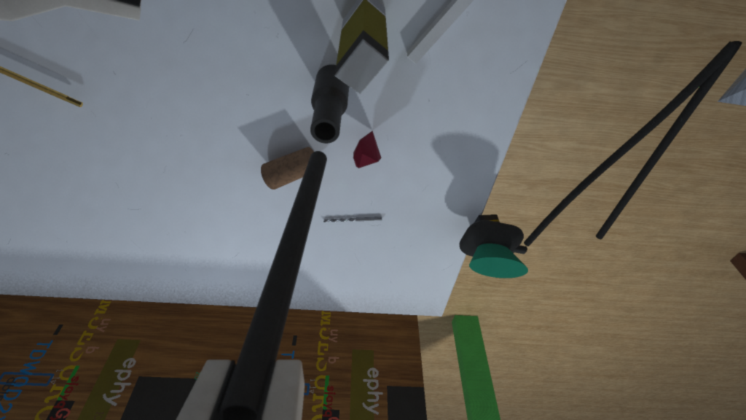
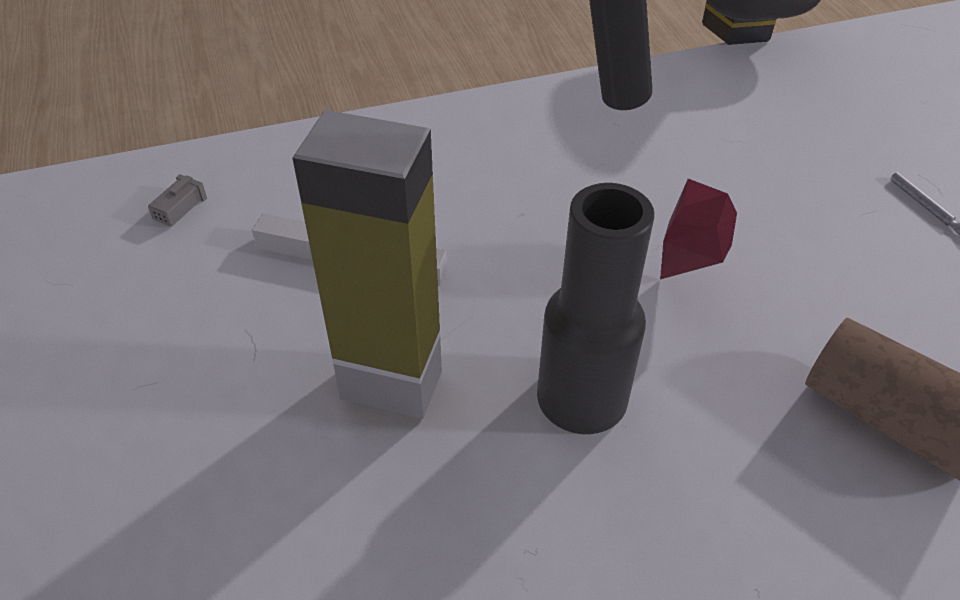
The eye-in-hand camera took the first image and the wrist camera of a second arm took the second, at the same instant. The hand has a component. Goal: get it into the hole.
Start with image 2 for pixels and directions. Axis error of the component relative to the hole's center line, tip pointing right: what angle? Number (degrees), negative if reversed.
11

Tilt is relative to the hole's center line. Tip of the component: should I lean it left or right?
Left.

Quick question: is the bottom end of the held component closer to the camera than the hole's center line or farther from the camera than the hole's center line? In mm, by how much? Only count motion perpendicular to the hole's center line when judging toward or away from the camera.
Closer, 1.6 mm

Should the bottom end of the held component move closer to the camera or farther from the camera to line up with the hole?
Farther

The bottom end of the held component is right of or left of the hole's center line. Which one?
Left

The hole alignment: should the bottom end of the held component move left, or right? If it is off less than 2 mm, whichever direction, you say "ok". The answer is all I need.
ok

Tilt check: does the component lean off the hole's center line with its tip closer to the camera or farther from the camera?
Farther

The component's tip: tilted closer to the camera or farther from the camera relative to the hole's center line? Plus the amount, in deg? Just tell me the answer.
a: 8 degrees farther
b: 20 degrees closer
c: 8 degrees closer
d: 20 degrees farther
a
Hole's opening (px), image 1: (324, 131)
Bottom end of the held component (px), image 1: (318, 158)
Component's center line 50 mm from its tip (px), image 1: (305, 200)
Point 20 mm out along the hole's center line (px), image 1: (322, 149)
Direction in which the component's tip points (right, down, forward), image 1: [0.00, -0.50, 0.87]
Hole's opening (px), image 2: (612, 208)
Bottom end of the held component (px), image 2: (626, 92)
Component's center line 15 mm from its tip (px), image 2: (620, 28)
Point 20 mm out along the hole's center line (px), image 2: (624, 134)
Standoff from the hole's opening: 31.0 mm
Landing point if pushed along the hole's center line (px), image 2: (608, 213)
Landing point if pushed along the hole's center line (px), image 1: (323, 129)

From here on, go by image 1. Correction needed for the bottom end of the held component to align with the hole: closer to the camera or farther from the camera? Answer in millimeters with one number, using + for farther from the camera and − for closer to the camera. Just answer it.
1.3

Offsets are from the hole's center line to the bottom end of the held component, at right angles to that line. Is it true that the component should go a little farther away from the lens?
Yes
